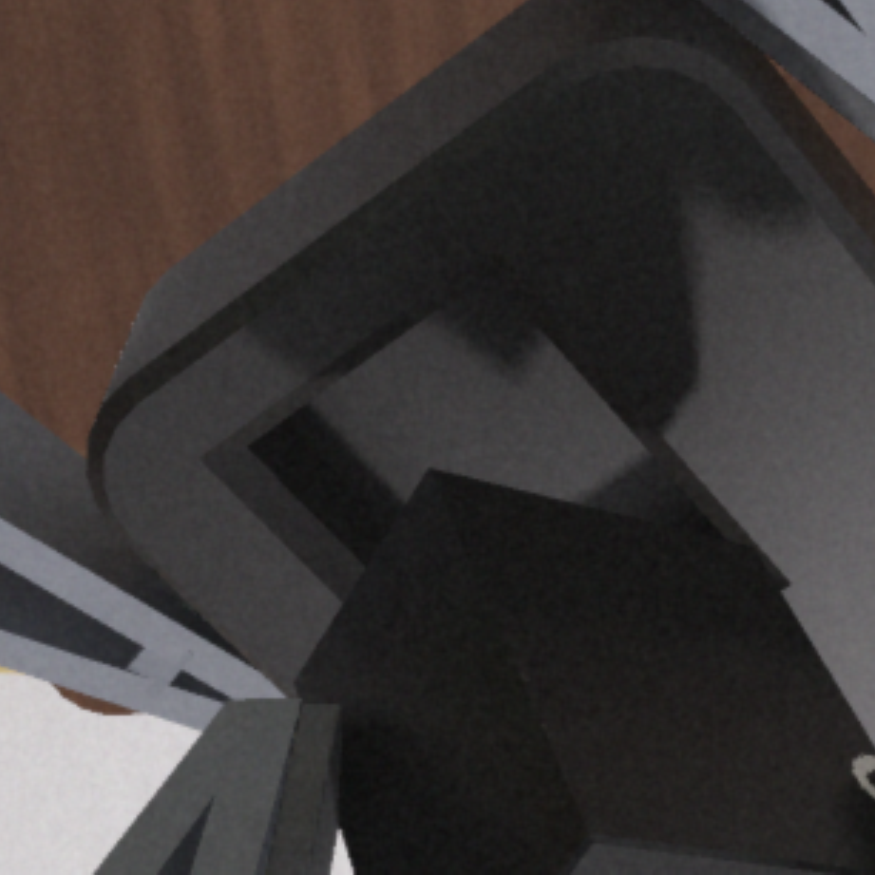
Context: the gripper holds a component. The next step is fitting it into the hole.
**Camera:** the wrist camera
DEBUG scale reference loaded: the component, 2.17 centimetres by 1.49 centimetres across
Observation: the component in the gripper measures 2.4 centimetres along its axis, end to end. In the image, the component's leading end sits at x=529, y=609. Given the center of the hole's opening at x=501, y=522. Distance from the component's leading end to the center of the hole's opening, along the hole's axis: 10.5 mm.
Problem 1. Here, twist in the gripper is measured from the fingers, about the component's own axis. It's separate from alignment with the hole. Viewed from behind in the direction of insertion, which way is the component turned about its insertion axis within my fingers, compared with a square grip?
Clockwise
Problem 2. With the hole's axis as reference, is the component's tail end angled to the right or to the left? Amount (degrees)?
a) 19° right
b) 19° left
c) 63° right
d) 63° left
a
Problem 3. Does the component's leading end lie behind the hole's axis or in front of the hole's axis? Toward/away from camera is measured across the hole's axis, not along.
In front
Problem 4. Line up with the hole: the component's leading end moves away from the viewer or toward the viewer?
Away
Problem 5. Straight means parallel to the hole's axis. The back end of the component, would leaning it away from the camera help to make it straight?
No
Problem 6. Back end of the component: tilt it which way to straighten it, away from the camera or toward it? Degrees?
Toward the camera, 10°
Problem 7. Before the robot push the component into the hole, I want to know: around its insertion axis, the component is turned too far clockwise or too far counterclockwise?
Too far counterclockwise
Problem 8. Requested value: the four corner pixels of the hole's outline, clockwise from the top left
x=242, y=462, x=489, y=286, x=751, y=580, x=512, y=735
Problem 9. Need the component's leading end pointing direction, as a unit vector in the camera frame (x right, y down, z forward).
[-0.35, -0.53, 0.78]
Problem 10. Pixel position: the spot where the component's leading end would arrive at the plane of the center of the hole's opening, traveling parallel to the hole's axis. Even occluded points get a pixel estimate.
x=529, y=504
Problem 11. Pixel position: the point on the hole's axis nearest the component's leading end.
x=498, y=627
